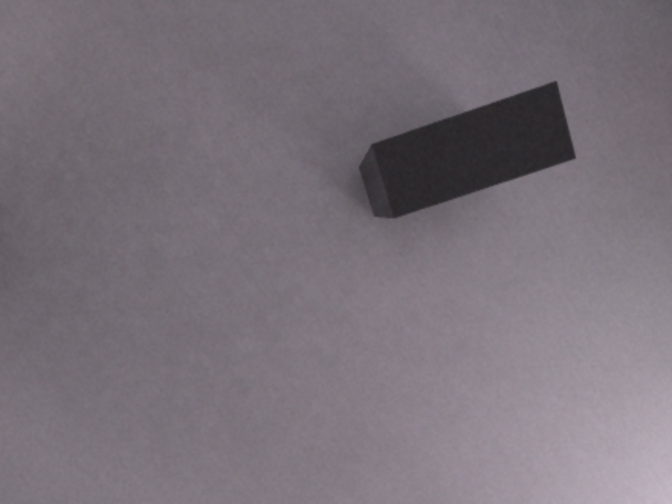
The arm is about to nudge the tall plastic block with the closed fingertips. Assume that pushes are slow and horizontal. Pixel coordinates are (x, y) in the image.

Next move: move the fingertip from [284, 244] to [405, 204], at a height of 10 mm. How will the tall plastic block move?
It slides, and turns counterclockwise by about 20° (seen from above).

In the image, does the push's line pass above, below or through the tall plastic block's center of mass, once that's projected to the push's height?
Below it

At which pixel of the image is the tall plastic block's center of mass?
[445, 163]
